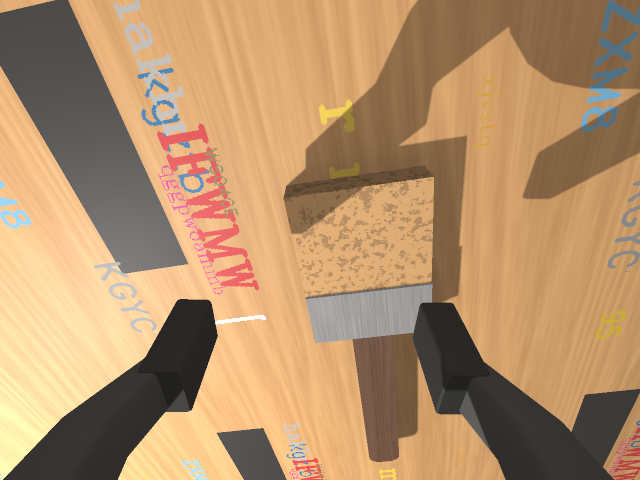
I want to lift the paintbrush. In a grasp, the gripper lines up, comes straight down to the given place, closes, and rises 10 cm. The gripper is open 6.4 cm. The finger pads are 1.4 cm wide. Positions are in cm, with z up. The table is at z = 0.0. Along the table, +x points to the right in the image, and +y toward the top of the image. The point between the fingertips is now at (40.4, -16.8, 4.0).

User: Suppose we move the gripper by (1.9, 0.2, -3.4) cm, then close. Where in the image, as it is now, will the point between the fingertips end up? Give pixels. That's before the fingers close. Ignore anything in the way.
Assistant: (364, 257)

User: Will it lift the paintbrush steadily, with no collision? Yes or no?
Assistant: Yes

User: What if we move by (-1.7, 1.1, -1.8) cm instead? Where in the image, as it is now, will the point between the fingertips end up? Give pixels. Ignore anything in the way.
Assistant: (268, 259)

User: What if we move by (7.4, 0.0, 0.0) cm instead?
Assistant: (547, 320)
